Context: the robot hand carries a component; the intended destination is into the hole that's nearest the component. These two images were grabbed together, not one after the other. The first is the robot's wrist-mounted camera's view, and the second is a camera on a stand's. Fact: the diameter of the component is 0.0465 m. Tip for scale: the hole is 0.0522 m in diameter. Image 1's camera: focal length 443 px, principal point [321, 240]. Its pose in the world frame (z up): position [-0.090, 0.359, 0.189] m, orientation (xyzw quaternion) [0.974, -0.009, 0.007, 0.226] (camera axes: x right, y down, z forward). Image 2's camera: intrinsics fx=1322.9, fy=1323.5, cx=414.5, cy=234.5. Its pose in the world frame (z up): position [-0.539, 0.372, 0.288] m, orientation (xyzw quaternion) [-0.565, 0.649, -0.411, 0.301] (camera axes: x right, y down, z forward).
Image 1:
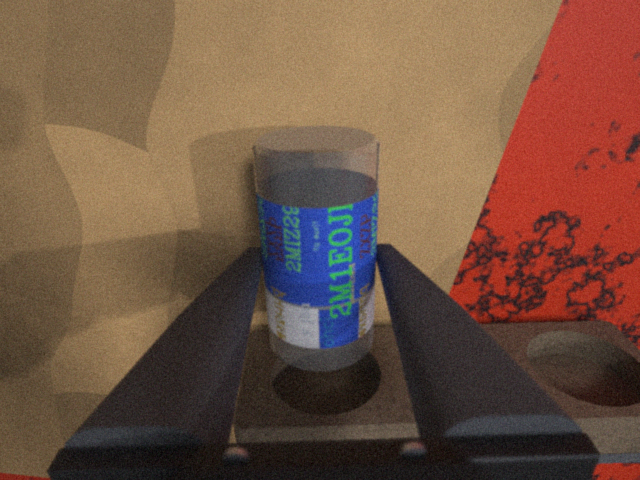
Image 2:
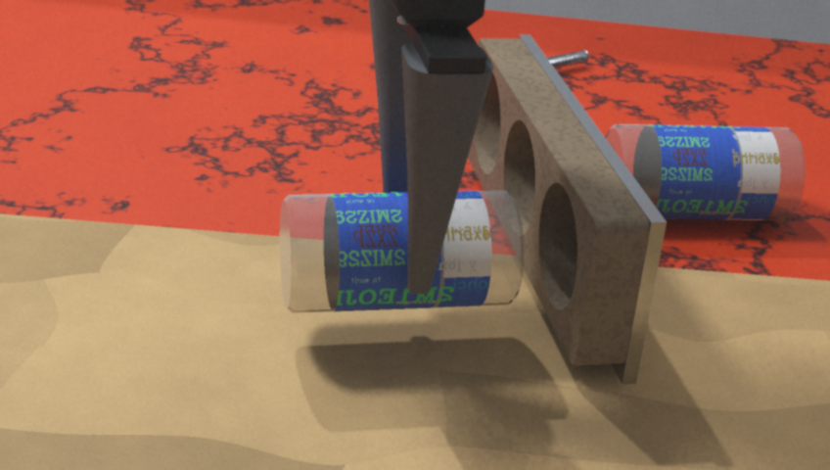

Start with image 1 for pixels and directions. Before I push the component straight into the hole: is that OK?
Yes. It's lined up and straight, so push it straight in.
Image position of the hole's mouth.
[325, 372]
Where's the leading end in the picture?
[321, 338]
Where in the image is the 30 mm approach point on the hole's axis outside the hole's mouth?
[324, 320]
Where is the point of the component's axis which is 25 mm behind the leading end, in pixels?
[320, 292]
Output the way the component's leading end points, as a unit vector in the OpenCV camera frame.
[0.02, 0.90, 0.44]
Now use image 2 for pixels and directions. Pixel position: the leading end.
[509, 247]
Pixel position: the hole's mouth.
[557, 246]
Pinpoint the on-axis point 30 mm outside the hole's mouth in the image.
[486, 248]
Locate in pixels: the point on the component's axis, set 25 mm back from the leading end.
[449, 249]
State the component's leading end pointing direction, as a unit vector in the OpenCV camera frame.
[0.98, -0.03, 0.20]
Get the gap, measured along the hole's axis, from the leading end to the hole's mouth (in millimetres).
21
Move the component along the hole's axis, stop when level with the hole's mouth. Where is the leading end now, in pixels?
[558, 246]
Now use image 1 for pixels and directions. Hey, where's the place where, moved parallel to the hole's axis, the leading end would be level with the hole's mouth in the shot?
[322, 373]
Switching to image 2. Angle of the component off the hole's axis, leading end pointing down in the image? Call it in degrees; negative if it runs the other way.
0.0
